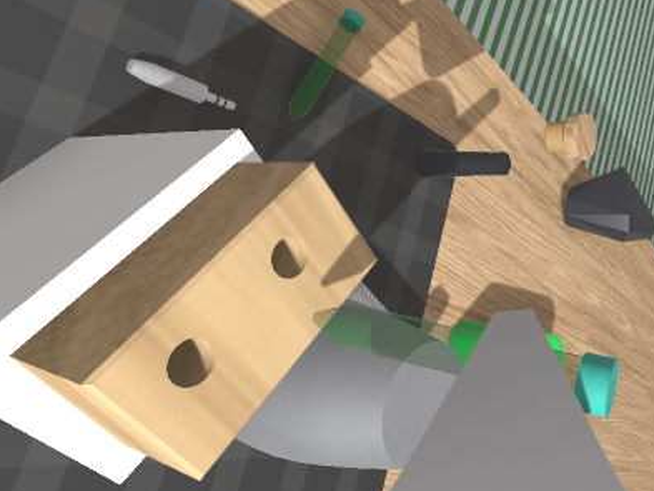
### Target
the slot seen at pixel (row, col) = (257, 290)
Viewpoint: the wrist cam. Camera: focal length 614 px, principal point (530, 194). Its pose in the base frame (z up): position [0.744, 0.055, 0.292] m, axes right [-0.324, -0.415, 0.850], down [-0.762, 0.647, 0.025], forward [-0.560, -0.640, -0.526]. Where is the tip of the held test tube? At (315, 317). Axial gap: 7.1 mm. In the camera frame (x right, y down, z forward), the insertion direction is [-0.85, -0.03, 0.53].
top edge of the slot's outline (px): (295, 236)
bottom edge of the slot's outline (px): (285, 278)
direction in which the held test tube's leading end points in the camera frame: [-0.94, -0.14, 0.31]
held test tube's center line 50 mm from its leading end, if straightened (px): (502, 354)
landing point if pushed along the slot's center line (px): (294, 313)
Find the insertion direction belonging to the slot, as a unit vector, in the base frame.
[0.00, 0.00, -1.00]
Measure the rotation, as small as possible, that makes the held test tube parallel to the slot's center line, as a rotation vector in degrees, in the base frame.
[-6, 14, 0]
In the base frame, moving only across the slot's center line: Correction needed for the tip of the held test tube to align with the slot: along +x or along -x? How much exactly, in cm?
+x, 1.07 cm
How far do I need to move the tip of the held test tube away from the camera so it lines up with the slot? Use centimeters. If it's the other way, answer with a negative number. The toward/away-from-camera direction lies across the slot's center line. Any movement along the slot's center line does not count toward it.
-0.47
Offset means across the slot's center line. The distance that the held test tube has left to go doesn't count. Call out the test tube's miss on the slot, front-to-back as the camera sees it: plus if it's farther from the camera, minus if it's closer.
+4.7 mm
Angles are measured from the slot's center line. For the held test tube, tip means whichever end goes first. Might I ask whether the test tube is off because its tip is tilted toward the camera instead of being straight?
Yes
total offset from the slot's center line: 1.29 cm
